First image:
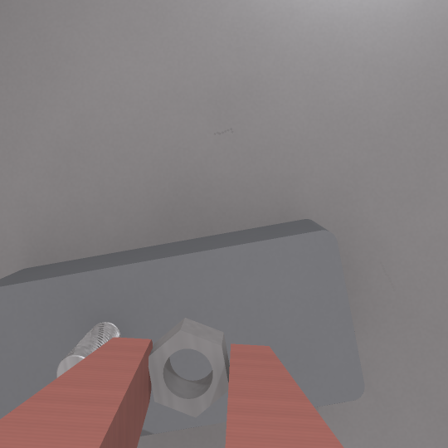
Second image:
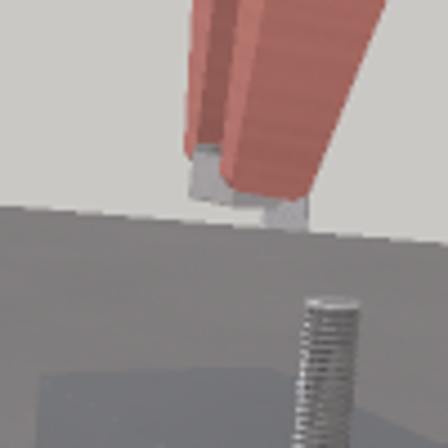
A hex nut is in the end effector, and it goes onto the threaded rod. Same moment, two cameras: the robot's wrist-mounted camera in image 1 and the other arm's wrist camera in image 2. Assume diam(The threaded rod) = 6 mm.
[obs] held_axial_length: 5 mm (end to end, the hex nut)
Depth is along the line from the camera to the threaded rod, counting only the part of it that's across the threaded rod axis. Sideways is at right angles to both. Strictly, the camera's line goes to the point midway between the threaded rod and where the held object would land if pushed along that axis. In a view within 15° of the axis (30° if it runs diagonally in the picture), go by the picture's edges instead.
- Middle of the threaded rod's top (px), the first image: [74, 374]
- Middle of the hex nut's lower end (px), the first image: [192, 357]
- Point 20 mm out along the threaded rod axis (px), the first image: [15, 446]
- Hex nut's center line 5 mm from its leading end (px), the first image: [188, 373]
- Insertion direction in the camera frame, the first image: [0.03, 0.05, 1.00]
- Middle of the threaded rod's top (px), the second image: [334, 300]
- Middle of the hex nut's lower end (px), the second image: [234, 199]
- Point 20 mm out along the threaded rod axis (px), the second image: [351, 103]
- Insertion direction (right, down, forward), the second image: [-0.06, 0.97, 0.23]
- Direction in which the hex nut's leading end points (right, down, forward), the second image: [-0.10, 0.97, 0.24]
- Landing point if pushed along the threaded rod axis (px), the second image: [229, 265]
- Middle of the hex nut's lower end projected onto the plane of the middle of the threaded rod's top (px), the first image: [197, 340]
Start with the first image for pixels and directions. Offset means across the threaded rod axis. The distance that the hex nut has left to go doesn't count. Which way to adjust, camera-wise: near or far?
Far.
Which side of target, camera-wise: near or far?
Near.
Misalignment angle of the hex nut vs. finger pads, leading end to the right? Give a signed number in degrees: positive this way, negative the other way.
1.1
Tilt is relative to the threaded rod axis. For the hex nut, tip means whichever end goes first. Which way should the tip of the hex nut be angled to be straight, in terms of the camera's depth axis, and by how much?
Away from the camera, 2.7°
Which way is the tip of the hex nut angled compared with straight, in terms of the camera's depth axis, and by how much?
Toward the camera, 2.7°
